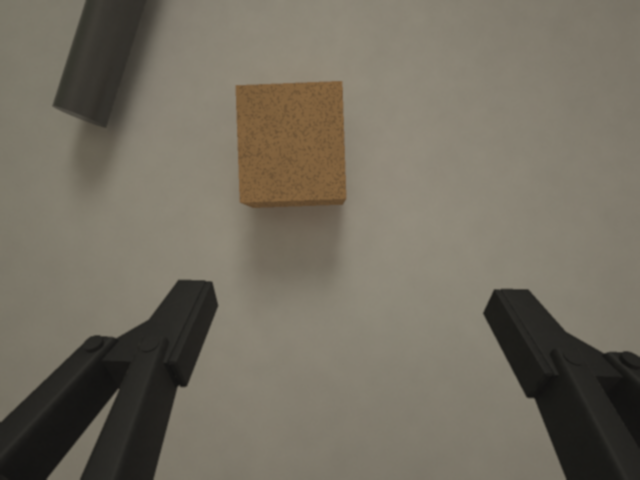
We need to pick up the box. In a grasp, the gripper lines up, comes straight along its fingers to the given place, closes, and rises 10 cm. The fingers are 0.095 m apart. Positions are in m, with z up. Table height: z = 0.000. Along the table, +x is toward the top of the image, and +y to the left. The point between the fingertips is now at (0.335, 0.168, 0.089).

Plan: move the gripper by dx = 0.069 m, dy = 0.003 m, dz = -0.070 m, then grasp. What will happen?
A finger hits the box on the way in.

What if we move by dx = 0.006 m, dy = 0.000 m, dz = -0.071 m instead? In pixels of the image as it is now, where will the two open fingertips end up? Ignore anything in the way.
(258, 260) and (422, 264)

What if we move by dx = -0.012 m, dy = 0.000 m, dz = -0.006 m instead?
(221, 321) and (479, 329)

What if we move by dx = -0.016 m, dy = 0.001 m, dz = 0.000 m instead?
(214, 339) and (485, 347)

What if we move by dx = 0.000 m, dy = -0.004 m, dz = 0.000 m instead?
(227, 293) and (499, 301)

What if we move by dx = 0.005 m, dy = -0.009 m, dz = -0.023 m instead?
(255, 271) and (479, 277)

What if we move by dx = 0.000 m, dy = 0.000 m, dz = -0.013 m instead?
(227, 287) and (470, 294)
